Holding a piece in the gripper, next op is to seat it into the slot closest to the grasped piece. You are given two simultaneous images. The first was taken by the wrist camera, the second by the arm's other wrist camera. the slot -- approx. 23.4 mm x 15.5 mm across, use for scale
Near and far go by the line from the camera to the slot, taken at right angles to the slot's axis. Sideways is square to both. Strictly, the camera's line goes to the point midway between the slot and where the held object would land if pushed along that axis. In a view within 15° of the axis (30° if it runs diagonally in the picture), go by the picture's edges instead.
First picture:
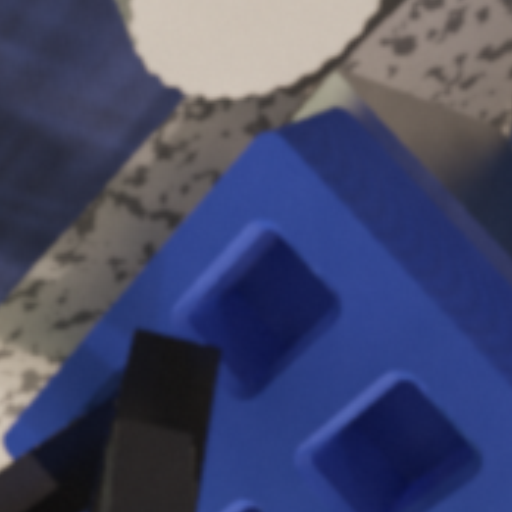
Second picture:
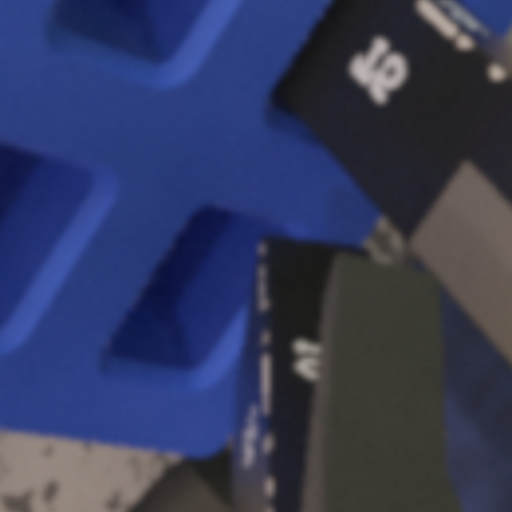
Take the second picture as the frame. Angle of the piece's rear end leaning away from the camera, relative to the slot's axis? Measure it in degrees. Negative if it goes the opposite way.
-26
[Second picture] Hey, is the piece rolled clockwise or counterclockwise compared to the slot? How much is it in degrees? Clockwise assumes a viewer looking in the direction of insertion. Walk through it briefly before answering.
Across its tip, its midline runs from (253, 313) to (350, 325)
Matched to the slot, that would run from (260, 297) to (343, 341)
So it's rolled about 22° counterclockwise
Answer: counterclockwise, 22 deg
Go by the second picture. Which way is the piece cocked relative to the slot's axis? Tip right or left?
right
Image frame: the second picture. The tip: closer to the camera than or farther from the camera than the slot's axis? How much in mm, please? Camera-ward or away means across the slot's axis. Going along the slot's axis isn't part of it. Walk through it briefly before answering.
The second picture: tip at (302, 319), slot at (206, 300)
The first picture: tip at (165, 385), slot at (251, 313)
Let g be the gap along the axis, d the offset away from the second picture's camera, and s the offset to the right in the second picture
s ≈ 7.9 mm
In the second picture it looks 7.9 mm out along the axis: 0.73 g + 0.68 d - 0.02 s = 7.9
In the first picture it looks 1.8 mm across the axis (down is positive): -0.94 d - 0.35 s = 1.8
Solving: g = 15.6 mm, d = -4.9 mm
Answer: closer, 4.9 mm
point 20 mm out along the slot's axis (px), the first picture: (183, 358)
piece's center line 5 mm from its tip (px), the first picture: (160, 409)
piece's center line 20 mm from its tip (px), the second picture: (310, 410)
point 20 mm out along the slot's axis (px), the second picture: (278, 408)
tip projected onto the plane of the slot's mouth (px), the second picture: (244, 240)
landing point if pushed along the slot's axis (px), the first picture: (218, 349)
